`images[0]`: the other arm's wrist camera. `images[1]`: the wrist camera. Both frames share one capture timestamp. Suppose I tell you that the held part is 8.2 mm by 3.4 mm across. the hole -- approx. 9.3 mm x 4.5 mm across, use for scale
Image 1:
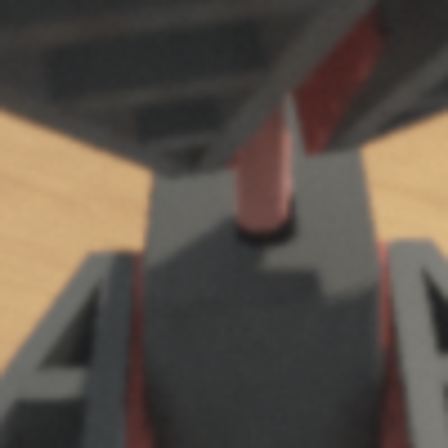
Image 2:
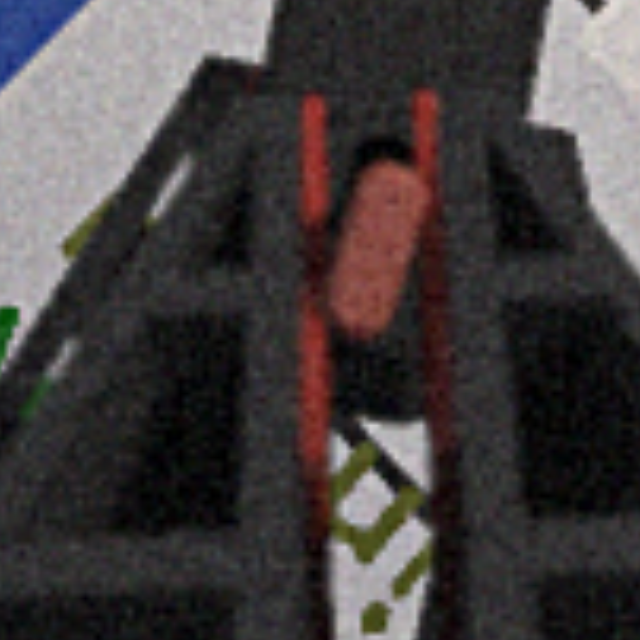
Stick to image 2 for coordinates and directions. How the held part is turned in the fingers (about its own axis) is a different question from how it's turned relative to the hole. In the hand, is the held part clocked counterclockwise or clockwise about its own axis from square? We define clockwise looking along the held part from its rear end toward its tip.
Clockwise
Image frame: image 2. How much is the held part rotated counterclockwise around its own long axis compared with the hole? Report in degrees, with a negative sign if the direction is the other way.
-7
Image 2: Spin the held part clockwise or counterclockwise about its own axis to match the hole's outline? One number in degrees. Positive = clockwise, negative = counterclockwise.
-7
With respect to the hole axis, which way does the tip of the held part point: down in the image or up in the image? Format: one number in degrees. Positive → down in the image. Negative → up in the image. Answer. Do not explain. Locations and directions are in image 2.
0
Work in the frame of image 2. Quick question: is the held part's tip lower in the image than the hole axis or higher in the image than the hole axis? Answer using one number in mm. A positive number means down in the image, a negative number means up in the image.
1.4
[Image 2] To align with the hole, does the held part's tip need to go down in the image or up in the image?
Up
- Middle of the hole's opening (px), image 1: (265, 215)
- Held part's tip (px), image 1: (264, 207)
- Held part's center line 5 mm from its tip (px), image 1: (261, 143)
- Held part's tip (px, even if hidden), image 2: (372, 238)
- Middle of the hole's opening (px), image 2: (378, 213)
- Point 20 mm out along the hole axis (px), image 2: (386, 219)
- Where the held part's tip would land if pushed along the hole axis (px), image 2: (372, 237)
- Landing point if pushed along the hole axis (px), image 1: (264, 225)
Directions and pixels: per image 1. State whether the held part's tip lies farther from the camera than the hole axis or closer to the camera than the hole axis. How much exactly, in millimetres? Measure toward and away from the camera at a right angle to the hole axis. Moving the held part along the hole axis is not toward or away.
1.4 mm closer
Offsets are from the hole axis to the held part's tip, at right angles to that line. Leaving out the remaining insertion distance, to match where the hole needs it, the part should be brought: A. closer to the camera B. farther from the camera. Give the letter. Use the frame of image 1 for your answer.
B
